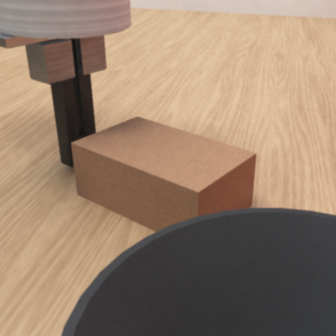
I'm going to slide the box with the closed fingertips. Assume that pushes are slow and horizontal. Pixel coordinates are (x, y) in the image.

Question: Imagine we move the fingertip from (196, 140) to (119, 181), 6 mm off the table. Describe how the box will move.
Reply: It slides, and turns counterclockwise by about 40° (seen from above).
